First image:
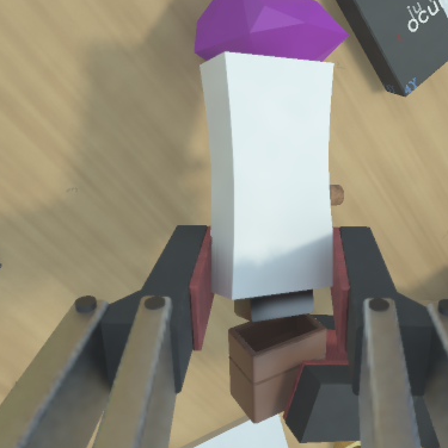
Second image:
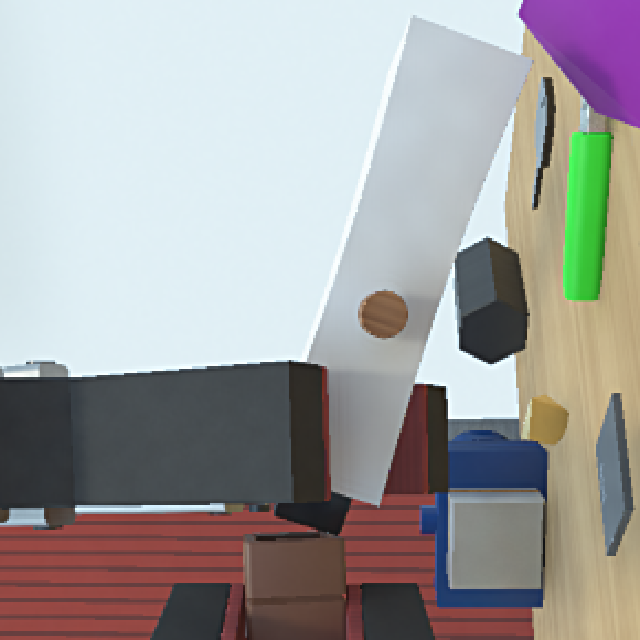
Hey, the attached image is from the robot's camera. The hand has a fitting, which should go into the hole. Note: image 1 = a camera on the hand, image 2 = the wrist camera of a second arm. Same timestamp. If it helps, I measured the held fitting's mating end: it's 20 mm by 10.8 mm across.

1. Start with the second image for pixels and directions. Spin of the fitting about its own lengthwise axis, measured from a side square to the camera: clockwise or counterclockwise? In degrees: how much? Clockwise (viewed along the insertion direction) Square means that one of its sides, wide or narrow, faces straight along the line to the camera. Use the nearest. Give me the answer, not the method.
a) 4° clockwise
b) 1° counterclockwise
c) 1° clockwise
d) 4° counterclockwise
d
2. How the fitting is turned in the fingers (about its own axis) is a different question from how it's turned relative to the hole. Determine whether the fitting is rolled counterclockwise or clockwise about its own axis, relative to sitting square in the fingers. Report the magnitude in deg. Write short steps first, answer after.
Across its leading end, its midline runs from (274,504) to (335,524)
Square in the fingers, that would run from (278,503) to (331,526)
So it's rolled about 31° counterclockwise
Answer: 31° counterclockwise
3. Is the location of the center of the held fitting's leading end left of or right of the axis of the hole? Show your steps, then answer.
Leading end at (304,514), hole at (290,535)
Gap along the axis ≈ 3.4 mm
Pushed straight in, it lands at (305,535)
Its miss has a component of 15.2 px right
Scale that way ≈ 6.19 px/mm
Offset = 15.2 / 6.19 = 2.5 mm
Answer: right
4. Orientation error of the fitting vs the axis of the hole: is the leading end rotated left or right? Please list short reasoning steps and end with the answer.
Leading end at (304,514)
50 mm back along its center line: (407,207)
If it were straight, that would be at (293,199)
The difference has a component of 110.4 px right
At about 6.43 px/mm, that's 110.4 / 6.43 = 17.2 mm
Its rear end leans asin(17.2 / 50) = 20° that way, so its leading end points left
Answer: left
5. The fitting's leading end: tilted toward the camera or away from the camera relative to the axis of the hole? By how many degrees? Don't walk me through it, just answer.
9° away
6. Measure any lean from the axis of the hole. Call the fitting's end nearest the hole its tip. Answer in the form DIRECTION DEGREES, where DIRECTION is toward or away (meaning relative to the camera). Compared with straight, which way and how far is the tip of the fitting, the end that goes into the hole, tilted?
away 9
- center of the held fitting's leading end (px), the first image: (274,314)
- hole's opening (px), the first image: (277,328)
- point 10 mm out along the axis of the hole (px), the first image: (277,298)
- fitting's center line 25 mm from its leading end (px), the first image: (271,226)
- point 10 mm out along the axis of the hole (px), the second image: (288,473)
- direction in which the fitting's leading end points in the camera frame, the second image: [-0.31, 0.93, 0.19]
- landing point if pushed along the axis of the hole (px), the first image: (274,323)
